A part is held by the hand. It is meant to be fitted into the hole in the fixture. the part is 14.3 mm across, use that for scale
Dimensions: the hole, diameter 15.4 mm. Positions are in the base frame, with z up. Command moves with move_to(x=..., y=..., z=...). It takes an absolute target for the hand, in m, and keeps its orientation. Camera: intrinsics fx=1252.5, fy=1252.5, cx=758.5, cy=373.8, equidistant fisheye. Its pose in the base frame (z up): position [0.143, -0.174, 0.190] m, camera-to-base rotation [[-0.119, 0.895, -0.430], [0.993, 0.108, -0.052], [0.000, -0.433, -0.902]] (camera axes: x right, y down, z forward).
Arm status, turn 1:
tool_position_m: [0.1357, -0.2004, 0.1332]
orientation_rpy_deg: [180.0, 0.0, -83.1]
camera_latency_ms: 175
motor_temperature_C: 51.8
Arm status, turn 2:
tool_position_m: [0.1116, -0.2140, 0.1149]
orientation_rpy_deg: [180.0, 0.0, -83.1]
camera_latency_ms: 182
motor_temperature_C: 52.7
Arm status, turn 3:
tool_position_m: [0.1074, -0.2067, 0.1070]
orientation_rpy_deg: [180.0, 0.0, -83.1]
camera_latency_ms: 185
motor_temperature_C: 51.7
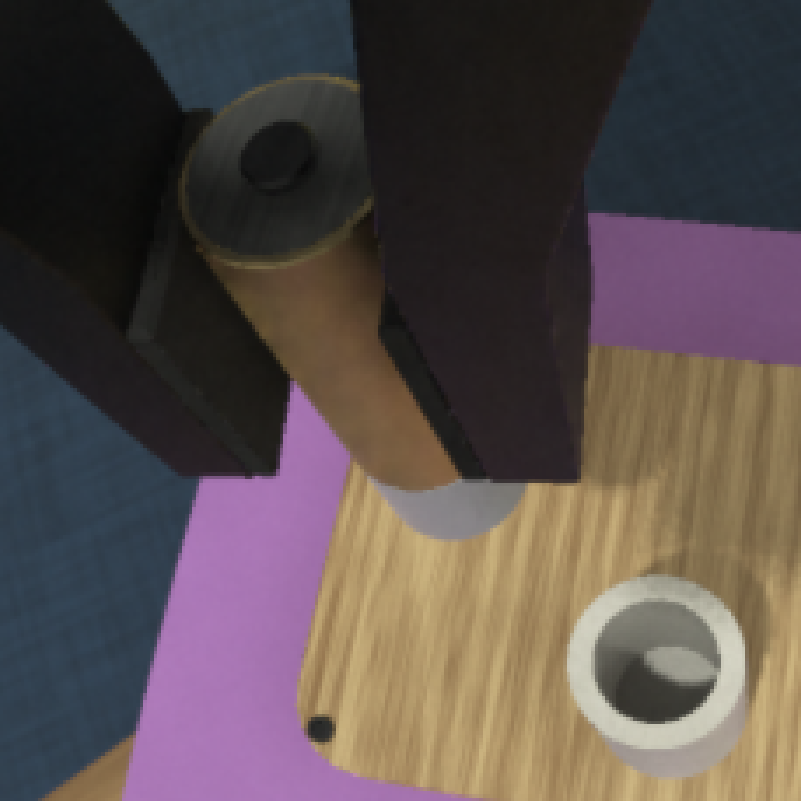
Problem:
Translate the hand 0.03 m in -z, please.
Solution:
move_to(x=0.1074, y=-0.2067, z=0.0770)
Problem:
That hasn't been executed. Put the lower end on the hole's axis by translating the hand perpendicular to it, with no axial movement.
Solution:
move_to(x=0.1148, y=-0.1895, z=0.1070)
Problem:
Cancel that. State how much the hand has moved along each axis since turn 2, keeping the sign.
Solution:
[-0.0042, 0.0073, -0.0079]
